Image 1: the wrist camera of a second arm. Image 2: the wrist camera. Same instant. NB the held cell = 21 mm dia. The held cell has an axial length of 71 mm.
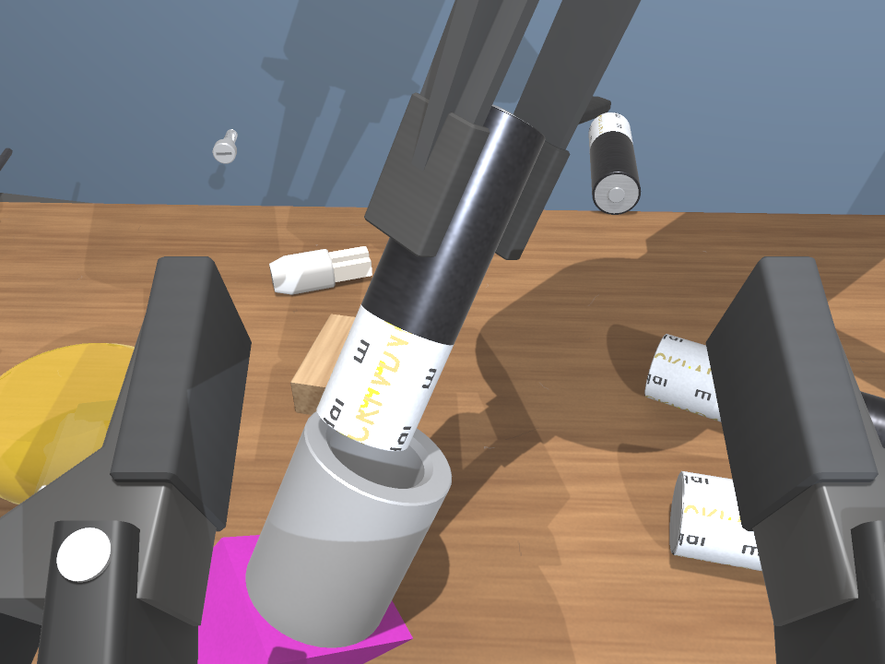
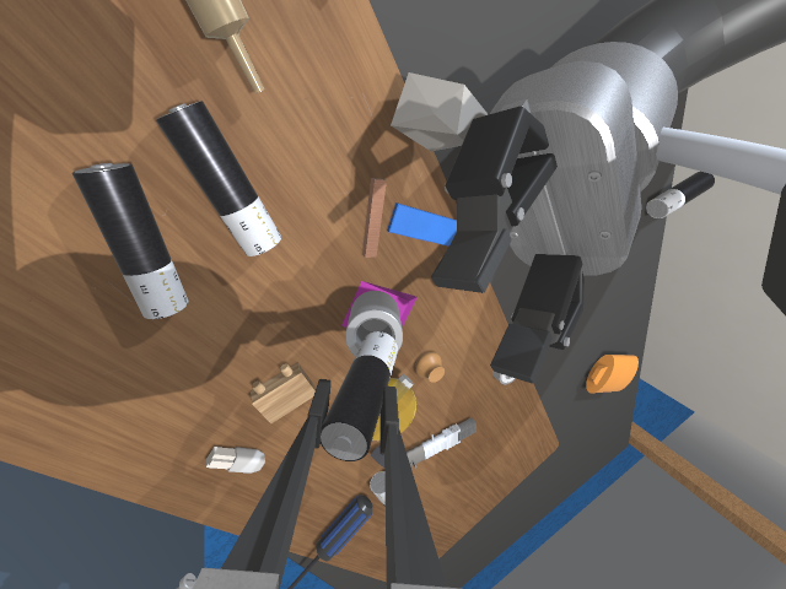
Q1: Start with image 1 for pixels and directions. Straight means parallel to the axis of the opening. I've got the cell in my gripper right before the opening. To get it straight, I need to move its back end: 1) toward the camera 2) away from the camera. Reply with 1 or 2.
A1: 1
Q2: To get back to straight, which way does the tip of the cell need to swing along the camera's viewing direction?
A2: Away from the camera
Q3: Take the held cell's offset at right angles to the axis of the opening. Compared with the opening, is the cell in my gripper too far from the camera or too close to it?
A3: It's too close to the camera.
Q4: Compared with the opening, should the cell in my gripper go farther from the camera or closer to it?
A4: It should go farther from the camera.
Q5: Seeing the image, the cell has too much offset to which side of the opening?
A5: The left
